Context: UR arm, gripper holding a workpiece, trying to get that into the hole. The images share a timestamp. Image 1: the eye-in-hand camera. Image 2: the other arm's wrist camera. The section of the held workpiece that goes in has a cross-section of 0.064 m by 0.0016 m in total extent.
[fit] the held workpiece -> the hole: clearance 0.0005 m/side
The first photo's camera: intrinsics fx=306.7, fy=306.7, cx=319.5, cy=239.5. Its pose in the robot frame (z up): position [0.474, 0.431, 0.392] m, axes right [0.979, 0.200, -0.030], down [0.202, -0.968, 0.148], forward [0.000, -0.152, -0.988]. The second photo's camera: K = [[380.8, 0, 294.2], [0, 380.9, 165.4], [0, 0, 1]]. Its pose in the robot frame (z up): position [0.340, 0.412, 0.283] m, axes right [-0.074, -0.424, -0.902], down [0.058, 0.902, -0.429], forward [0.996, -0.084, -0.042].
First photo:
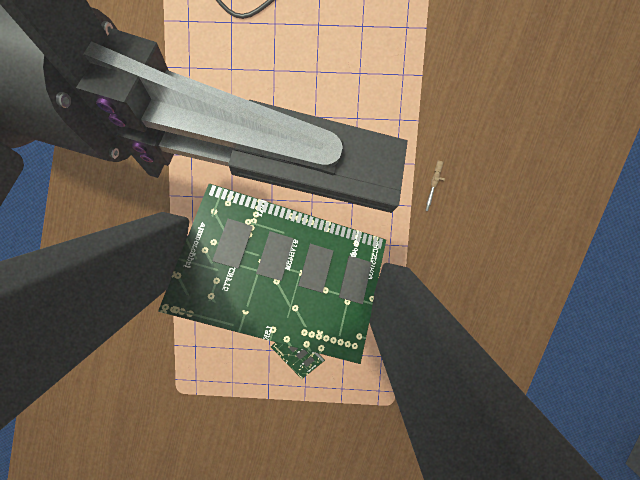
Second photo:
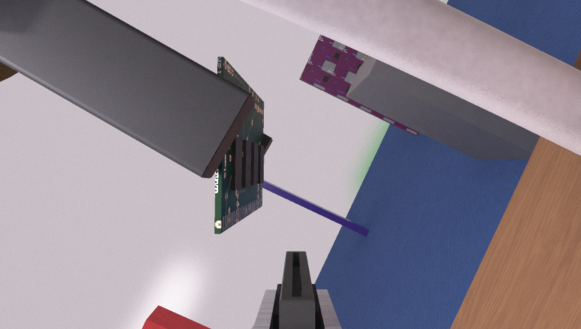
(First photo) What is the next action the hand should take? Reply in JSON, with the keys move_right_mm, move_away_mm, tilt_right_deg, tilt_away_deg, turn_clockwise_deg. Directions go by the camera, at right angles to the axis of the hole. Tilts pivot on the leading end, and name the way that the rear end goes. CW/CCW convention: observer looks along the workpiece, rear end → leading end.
{"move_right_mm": 3.0, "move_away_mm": 17.0, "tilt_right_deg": 3, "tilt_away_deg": -1, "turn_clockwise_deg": -4}
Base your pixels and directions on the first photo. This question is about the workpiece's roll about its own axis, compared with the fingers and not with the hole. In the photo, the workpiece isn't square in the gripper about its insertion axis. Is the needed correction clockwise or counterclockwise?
Counterclockwise
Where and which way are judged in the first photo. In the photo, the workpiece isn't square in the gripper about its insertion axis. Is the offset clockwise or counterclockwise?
Clockwise
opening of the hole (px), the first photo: (314, 190)
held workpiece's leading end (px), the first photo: (300, 212)
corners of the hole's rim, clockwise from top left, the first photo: (236, 170), (389, 207), (387, 209), (237, 173)
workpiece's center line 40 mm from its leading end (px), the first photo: (266, 329)
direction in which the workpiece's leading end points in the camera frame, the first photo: [0.25, -0.93, 0.27]
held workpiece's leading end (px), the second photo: (244, 216)
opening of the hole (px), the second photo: (296, 268)
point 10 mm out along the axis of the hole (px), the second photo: (296, 238)
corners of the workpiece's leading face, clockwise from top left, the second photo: (215, 233), (257, 206), (261, 206), (222, 233)
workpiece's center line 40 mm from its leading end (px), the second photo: (246, 94)
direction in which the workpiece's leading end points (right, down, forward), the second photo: [-0.02, 1.00, 0.00]
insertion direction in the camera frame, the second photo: [0.00, 1.00, -0.06]
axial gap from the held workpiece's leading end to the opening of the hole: 17.3 mm
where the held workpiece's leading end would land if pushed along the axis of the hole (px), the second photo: (244, 270)
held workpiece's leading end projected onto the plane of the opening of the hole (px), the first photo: (310, 169)
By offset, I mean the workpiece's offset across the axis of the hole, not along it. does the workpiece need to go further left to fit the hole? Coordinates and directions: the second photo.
no
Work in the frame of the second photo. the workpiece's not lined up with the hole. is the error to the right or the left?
to the left
